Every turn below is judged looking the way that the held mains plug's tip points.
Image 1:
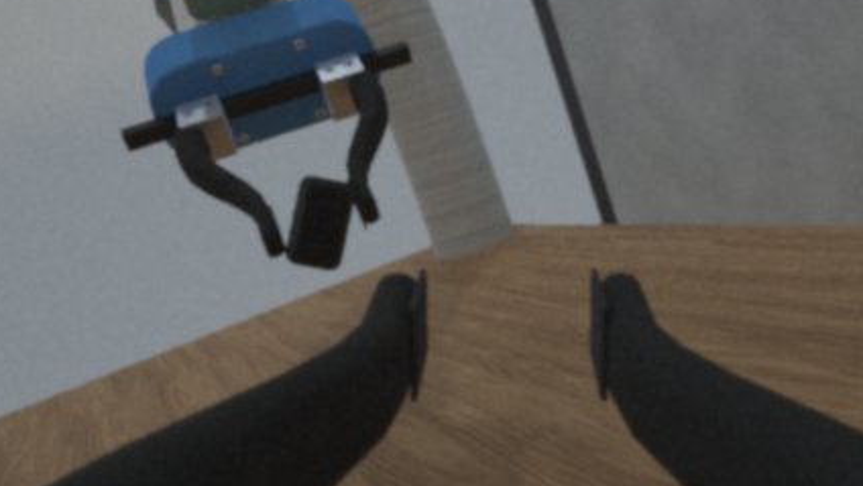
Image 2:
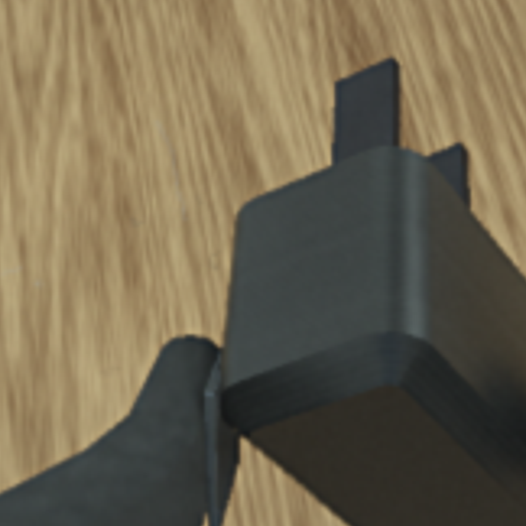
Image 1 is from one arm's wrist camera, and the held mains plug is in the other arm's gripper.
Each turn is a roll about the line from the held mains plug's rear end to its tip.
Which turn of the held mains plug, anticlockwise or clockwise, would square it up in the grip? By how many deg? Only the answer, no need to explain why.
clockwise, 31°
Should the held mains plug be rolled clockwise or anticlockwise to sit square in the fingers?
clockwise
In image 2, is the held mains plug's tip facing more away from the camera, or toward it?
away
